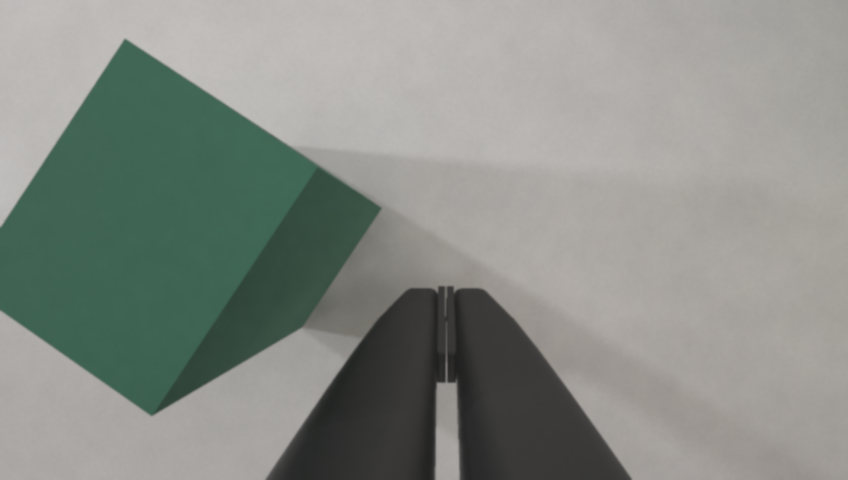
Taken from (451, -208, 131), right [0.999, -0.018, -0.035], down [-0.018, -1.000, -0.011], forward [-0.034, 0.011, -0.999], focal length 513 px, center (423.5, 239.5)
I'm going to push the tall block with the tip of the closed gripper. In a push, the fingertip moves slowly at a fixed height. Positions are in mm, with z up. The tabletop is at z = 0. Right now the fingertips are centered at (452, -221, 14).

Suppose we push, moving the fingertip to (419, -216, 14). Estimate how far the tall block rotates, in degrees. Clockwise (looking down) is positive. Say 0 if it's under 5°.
32

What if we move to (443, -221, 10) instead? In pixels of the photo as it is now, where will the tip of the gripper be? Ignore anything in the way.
(410, 298)
